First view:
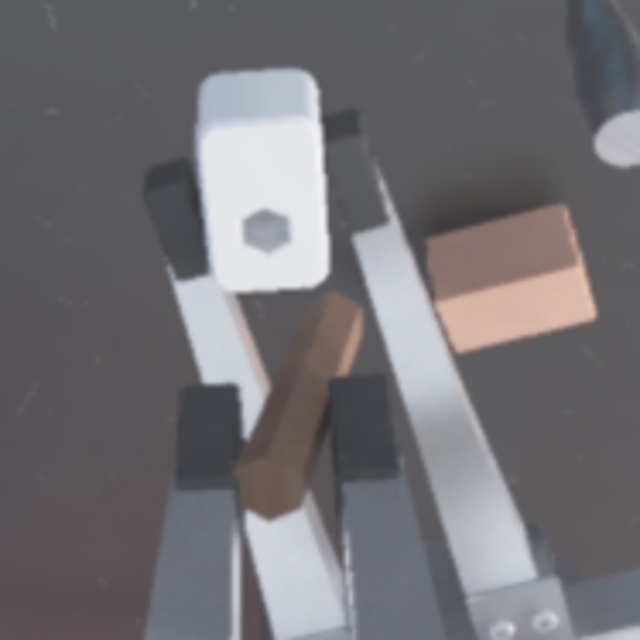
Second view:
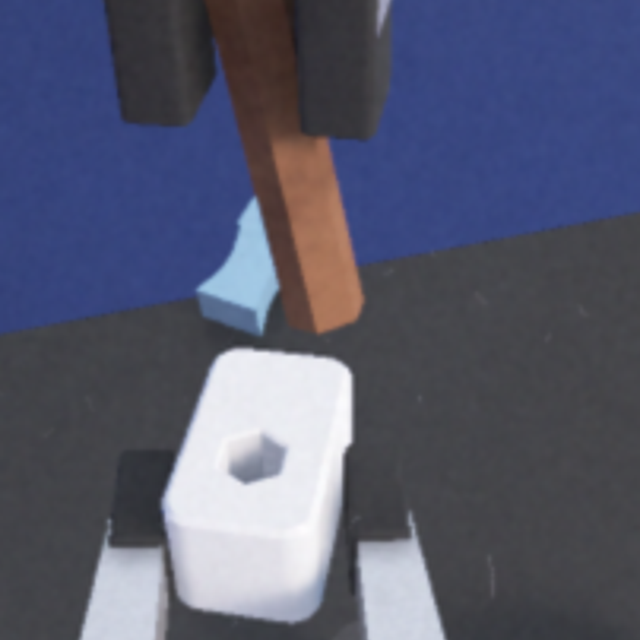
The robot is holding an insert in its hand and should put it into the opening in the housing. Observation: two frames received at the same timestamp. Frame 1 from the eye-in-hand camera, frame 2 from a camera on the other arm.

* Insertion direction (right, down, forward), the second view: [0.06, 0.77, 0.64]
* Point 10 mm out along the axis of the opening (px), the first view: [265, 270]
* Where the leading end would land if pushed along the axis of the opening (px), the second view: [330, 463]
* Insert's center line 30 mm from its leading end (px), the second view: [259, 36]
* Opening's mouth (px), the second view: [252, 456]
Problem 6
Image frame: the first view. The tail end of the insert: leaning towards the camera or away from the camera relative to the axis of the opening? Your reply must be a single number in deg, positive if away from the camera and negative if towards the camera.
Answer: -10.7
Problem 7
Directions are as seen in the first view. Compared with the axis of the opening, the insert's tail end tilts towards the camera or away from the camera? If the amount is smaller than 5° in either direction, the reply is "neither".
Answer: Towards
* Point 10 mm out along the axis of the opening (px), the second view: [247, 395]
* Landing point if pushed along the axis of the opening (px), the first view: [326, 226]
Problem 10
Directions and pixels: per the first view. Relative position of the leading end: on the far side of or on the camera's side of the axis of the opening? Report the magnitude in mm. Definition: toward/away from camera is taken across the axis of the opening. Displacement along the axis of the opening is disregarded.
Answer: 0 mm
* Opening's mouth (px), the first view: [264, 232]
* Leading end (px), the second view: [326, 313]
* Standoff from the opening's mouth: 23 mm
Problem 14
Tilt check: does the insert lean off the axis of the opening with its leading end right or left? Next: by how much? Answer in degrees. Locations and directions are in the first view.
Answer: Right, 13.1°
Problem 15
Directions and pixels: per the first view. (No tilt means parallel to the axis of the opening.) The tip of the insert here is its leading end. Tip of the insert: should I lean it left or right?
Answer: Left.
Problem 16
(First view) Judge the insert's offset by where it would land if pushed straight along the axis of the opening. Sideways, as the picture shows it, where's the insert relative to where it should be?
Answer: Too far right
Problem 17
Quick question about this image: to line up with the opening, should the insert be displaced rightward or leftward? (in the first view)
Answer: It should be displaced leftward.
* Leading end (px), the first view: [334, 318]
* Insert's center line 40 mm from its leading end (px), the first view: [269, 484]
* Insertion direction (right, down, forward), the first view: [-0.04, -0.54, 0.84]
